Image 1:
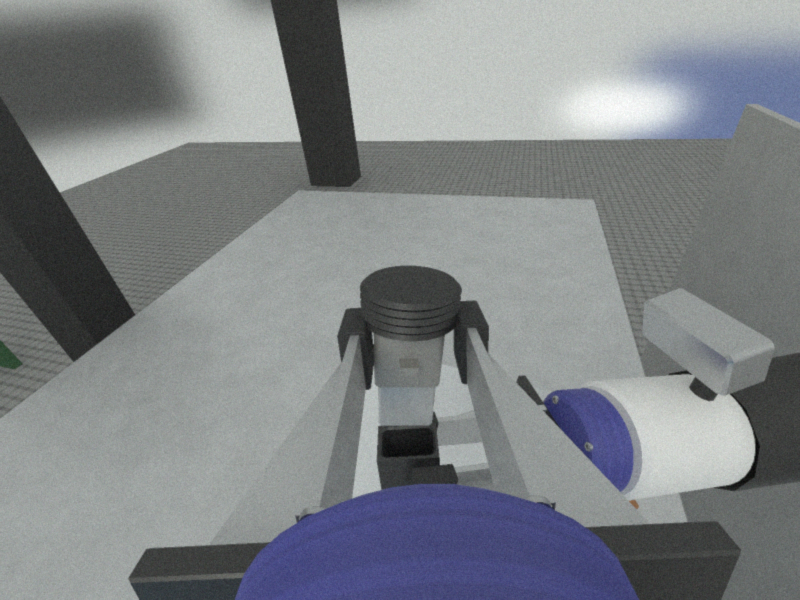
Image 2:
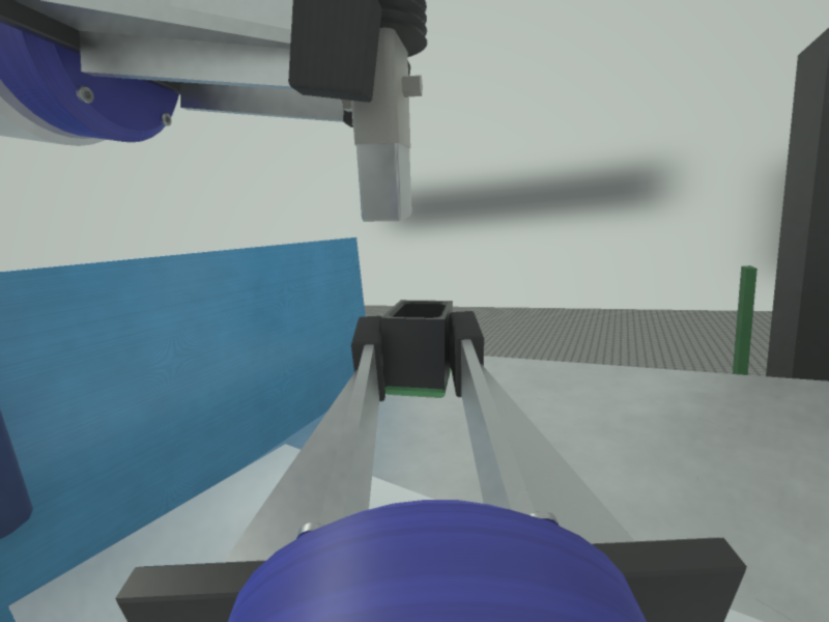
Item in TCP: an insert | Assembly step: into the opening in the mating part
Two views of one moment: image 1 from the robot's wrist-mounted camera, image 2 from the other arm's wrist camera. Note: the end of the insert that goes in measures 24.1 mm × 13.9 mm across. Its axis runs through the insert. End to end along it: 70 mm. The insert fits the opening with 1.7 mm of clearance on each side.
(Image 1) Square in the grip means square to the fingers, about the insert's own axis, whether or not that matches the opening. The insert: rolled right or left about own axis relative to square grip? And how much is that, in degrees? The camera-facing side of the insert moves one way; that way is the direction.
1° right
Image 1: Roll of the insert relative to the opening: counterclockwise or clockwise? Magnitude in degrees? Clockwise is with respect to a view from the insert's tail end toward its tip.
1° counterclockwise
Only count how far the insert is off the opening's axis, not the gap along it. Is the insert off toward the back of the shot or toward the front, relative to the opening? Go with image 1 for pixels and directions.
Toward the front
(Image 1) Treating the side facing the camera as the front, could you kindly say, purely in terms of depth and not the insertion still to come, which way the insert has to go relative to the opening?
Toward the back
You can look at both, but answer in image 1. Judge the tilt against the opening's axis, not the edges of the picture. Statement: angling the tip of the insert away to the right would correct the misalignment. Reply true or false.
true
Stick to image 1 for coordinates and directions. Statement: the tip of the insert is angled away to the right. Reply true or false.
false
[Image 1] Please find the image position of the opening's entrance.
[407, 440]
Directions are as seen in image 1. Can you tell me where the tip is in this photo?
[404, 414]
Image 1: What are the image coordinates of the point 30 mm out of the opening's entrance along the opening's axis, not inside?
[403, 401]
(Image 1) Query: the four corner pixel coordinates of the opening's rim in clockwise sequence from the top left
[382, 429], [431, 426], [434, 453], [381, 456]
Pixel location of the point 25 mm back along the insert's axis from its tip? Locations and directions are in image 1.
[406, 373]
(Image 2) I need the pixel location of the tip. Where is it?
[388, 218]
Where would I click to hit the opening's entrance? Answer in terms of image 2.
[420, 308]
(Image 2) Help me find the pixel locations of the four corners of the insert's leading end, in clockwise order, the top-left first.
[362, 221], [378, 215], [411, 215], [400, 221]
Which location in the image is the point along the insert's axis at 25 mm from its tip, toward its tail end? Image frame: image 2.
[384, 144]
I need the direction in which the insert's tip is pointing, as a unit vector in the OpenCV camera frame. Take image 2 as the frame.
[0.03, 0.95, 0.31]
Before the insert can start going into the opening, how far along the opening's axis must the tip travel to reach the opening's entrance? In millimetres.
33.6 mm
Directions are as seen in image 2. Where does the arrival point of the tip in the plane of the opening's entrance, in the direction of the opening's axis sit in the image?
[391, 308]
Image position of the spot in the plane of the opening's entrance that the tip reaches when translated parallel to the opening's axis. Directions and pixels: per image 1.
[408, 459]
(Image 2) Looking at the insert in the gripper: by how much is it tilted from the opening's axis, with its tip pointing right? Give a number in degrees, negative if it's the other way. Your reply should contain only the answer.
1
